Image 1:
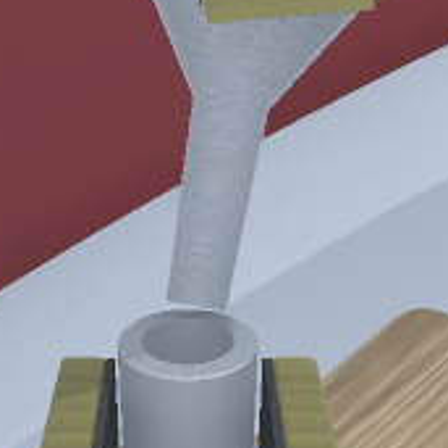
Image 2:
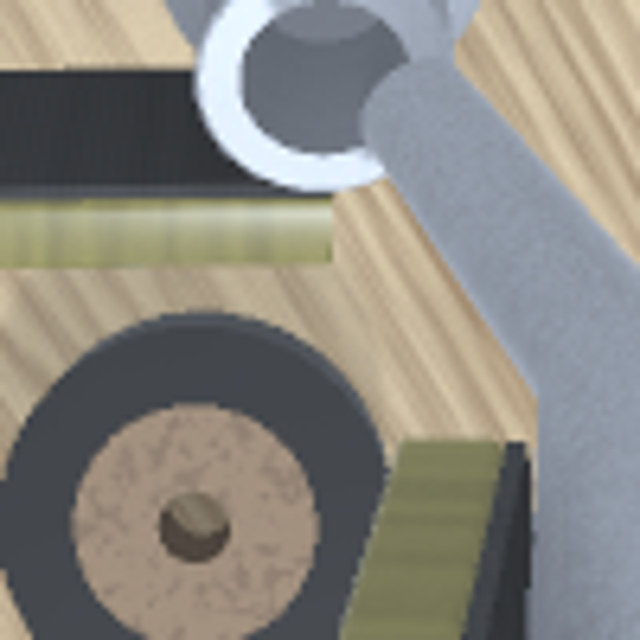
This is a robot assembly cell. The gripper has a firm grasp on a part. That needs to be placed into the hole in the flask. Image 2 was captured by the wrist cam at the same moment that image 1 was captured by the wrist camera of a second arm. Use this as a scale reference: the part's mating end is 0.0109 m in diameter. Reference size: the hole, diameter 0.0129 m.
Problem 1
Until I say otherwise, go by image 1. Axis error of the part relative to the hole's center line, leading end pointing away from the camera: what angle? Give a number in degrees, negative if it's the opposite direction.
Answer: -24
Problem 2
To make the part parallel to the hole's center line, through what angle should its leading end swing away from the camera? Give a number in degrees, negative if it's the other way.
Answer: 24
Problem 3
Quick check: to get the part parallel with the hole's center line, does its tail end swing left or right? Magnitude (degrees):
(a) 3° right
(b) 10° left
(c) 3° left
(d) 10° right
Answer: b
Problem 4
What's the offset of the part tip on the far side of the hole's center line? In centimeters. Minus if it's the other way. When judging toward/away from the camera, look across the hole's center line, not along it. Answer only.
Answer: 0.7
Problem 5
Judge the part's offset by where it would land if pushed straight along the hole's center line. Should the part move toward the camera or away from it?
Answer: toward
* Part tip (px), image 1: (196, 305)
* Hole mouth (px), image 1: (187, 340)
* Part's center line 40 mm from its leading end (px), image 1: (243, 35)
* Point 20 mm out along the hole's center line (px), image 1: (187, 204)
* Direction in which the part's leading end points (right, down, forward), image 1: [-0.17, 0.96, 0.20]
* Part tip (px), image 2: (414, 107)
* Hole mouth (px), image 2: (325, 79)
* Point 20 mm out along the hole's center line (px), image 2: (327, 209)
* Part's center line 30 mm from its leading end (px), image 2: (614, 364)
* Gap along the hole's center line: 0.2 cm
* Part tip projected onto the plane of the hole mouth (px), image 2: (412, 94)
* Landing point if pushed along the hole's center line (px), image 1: (196, 317)
